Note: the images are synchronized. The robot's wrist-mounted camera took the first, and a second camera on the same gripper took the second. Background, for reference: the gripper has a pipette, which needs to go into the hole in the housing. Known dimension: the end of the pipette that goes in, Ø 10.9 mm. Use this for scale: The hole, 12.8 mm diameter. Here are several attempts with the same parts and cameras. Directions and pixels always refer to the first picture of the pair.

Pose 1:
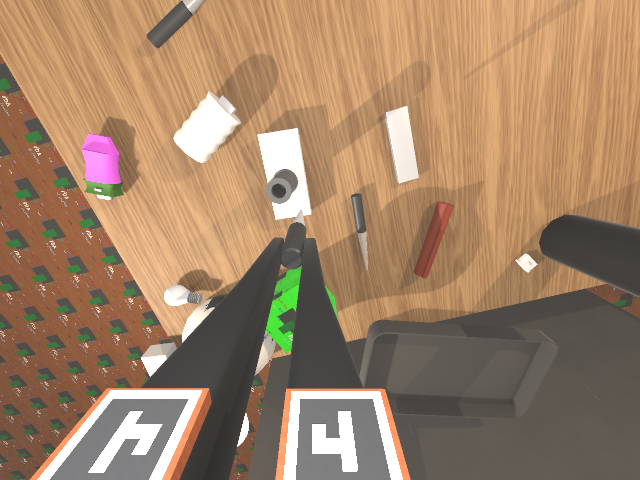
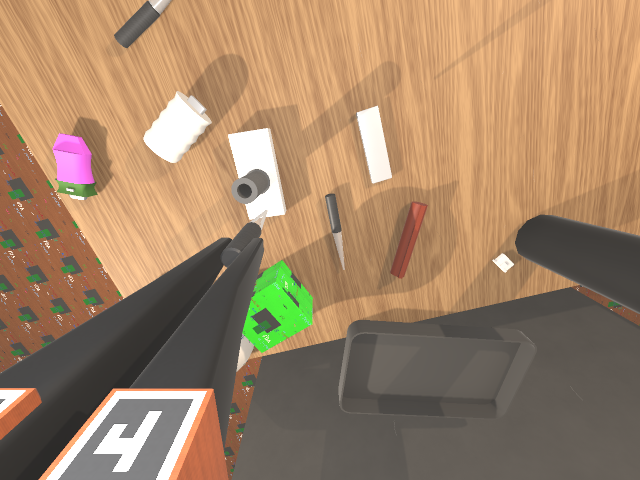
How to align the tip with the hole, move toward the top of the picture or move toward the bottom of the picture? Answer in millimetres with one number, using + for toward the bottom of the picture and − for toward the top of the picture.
-14.9
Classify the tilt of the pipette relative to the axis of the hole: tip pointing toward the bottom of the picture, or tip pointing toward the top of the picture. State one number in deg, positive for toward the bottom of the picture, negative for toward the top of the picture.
0
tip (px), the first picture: (301, 210)
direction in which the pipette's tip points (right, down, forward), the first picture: [-0.02, -0.35, 0.93]

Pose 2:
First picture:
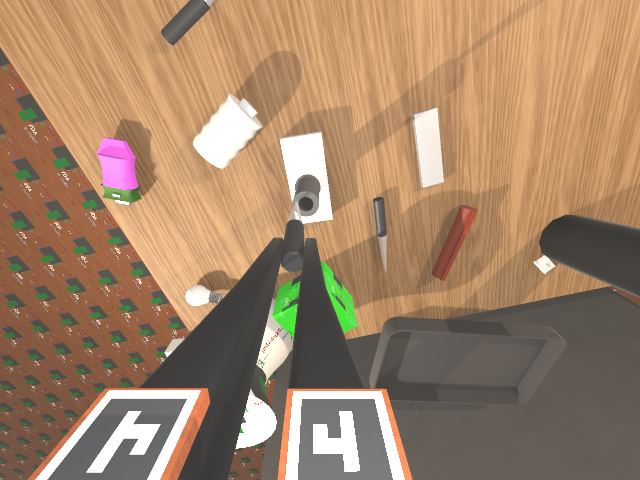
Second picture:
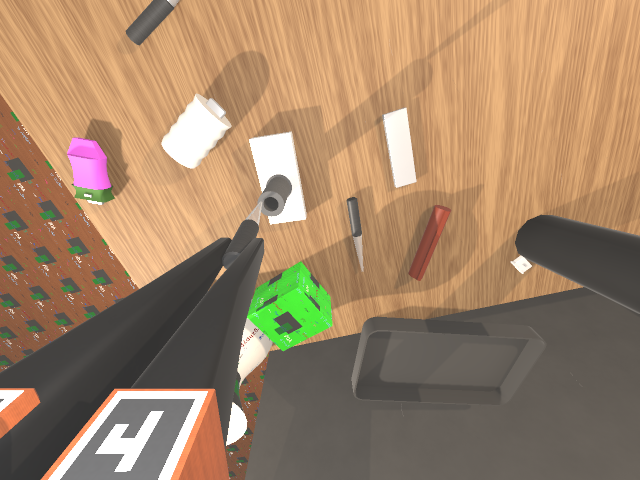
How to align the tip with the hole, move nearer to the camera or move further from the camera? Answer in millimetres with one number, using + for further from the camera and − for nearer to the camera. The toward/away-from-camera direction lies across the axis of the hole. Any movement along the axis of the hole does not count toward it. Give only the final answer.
0.6
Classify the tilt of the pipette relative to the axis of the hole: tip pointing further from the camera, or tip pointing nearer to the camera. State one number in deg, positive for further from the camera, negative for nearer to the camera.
1
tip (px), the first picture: (296, 202)
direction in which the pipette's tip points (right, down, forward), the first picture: [-0.06, -0.44, 0.90]

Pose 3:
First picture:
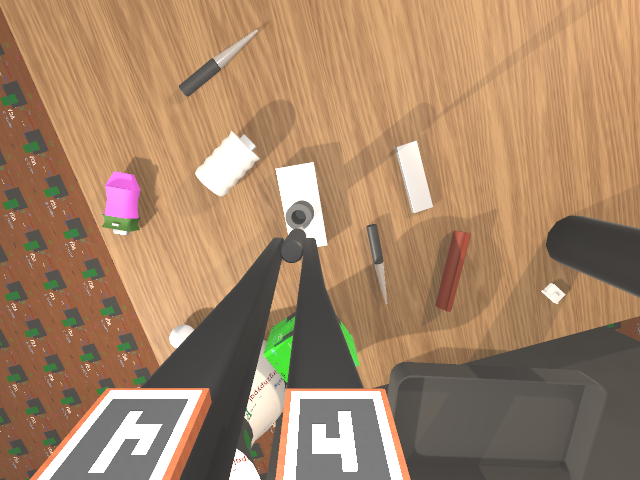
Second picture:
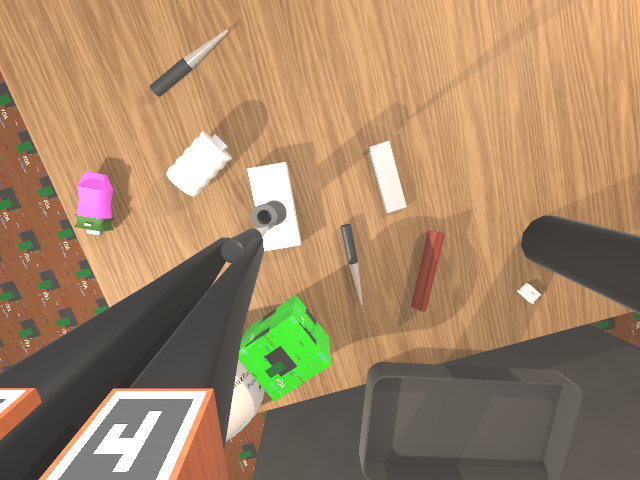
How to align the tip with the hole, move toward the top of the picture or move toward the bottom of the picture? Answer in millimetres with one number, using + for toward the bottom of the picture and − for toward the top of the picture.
-8.8
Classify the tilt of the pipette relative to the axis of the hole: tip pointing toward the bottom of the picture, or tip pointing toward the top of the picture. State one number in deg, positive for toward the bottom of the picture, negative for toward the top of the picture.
0
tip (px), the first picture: (301, 227)
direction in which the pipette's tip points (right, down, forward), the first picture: [-0.02, -0.17, 0.99]

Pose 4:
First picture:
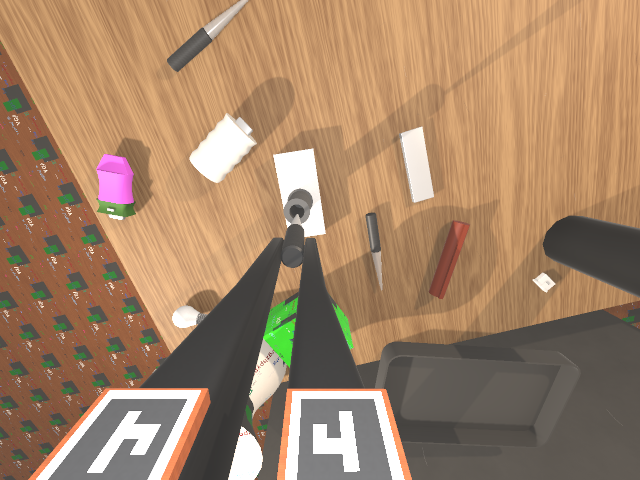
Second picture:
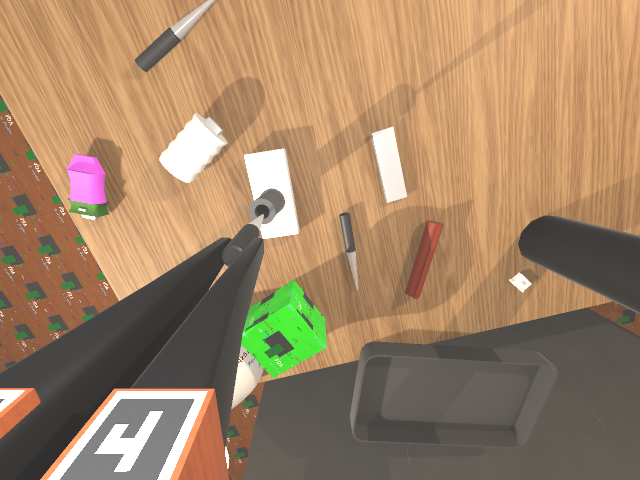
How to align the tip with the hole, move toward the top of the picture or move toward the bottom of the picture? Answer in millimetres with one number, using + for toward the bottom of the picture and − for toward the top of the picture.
-3.0
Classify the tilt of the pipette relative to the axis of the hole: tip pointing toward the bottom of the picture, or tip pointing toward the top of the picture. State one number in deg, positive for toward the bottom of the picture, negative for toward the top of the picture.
0
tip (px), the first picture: (297, 215)
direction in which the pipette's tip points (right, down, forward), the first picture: [-0.06, -0.31, 0.95]

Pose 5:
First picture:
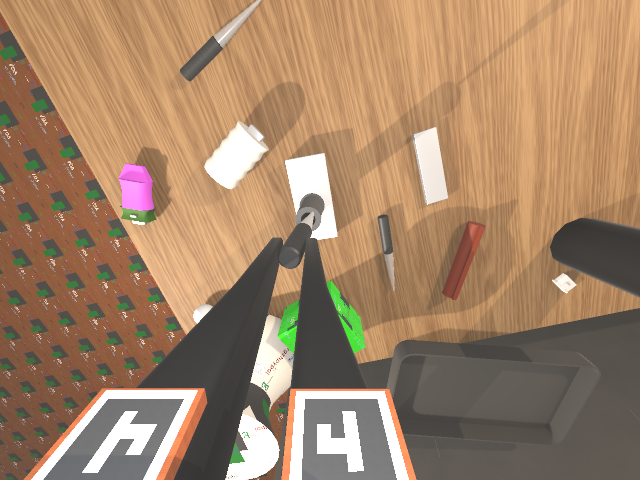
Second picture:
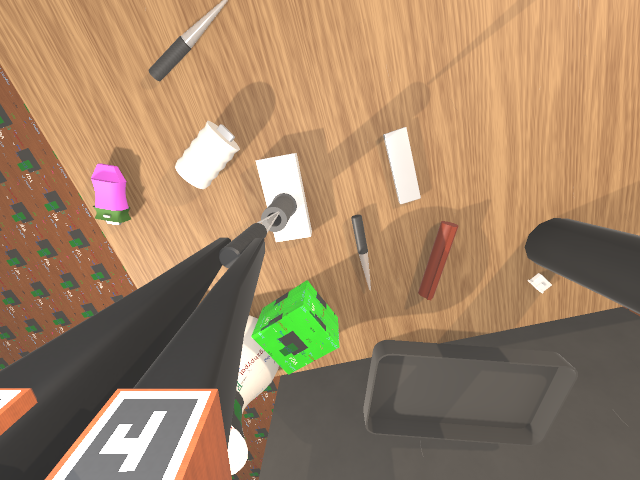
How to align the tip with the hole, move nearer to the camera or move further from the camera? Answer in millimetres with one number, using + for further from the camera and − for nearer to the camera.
7.7
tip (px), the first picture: (312, 212)
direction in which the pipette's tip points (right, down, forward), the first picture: [0.10, -0.33, 0.94]
